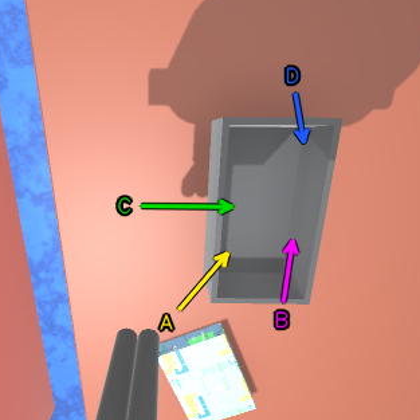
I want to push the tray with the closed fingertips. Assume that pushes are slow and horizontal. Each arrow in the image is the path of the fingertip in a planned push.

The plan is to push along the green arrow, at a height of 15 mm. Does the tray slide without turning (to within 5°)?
Yes
